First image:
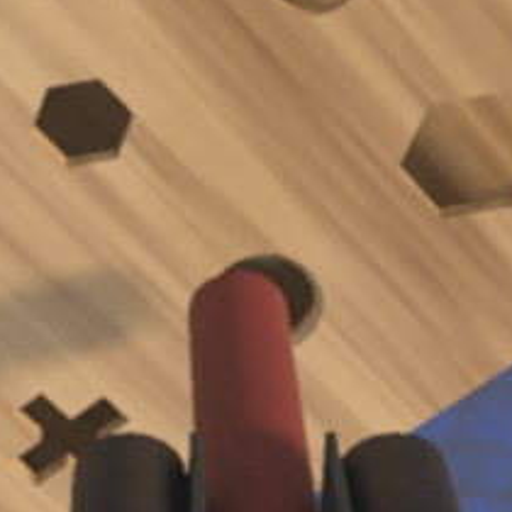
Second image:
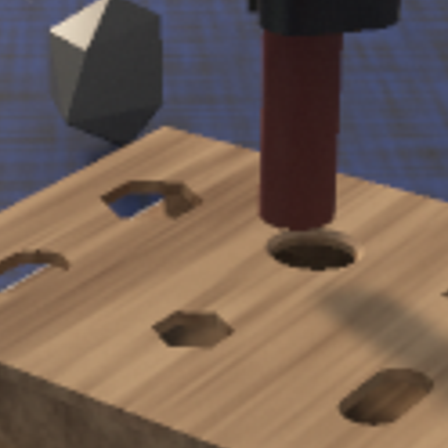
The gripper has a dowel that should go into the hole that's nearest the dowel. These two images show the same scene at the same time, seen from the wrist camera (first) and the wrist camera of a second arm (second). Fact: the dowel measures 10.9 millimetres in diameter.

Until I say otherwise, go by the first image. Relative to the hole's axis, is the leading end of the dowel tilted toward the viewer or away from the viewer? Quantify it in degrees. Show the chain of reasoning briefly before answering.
Leading end at [236, 313]
30 mm back along its center line: [255, 492]
If it were straight, that would be at [262, 494]
The difference has a component of 3.0 px toward the viewer
At about 8.5 px/mm, that's 3.0 / 8.5 = 0.4 mm
Its back end leans asin(0.4 / 30) = 1° that way, so its leading end points away from the viewer
Answer: Away, 1°

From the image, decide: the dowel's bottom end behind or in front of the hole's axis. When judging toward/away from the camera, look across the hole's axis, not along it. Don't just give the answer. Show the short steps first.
The first image: leading end at [236, 313], hole at [261, 306]
The second image: leading end at [296, 214], hole at [314, 248]
Let g be the gap along the axis, d the offset away from the first image's camera, and s the offset to the right in the first image
s ≈ -2.8 mm
In the first image it looks 0.4 mm out along the axis: 0.56 g + 0.83 d + 0.01 s = 0.4
In the second image it looks 4.8 mm out along the axis: 0.9 g + 0.21 d + 0.38 s = 4.8
Solving: g = 7.6 mm, d = -4.6 mm
Answer: In front

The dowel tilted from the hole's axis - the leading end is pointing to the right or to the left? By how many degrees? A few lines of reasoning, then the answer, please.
Leading end at [236, 313]
30 mm back along its center line: [255, 492]
If it were straight, that would be at [262, 494]
The difference has a component of 6.1 px to the left
At about 10.89 px/mm, that's 6.1 / 10.89 = 0.6 mm
Its back end leans asin(0.6 / 30) = 1° that way, so its leading end points to the right
Answer: Right, 1°
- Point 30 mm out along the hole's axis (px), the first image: [289, 475]
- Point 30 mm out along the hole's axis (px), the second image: [322, 55]
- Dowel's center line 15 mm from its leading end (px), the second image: [299, 117]
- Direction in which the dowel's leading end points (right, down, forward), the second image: [0.03, 0.90, 0.44]
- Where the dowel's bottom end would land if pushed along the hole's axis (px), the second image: [294, 261]
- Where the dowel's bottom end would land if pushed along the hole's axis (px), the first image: [231, 276]
